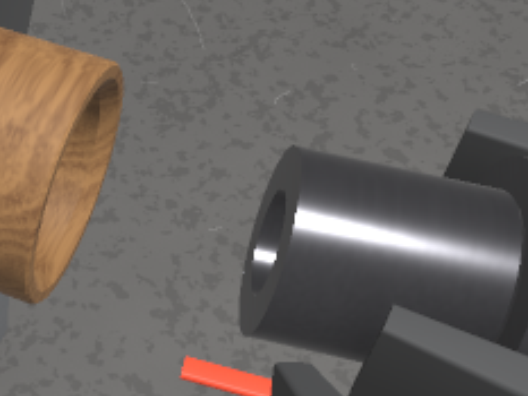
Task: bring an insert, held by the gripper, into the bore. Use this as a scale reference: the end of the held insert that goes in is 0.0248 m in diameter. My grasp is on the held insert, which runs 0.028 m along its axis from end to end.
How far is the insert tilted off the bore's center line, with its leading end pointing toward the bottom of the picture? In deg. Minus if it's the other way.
6
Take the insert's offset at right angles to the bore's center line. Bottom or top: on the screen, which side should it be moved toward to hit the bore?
bottom
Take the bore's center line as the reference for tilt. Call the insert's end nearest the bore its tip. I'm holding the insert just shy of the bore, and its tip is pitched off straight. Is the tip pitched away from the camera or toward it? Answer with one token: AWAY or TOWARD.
TOWARD
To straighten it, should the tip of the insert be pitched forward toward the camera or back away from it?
The tip should be pitched back away from the camera.
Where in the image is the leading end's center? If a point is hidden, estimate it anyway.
[267, 241]
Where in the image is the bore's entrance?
[78, 187]
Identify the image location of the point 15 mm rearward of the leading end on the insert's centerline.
[385, 267]
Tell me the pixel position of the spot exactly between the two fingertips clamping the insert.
[411, 254]
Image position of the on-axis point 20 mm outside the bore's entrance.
[222, 235]
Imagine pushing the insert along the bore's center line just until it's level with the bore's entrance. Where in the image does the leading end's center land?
[80, 179]
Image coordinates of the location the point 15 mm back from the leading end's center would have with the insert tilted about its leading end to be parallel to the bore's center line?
[386, 281]
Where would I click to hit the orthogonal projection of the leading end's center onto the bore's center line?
[264, 250]
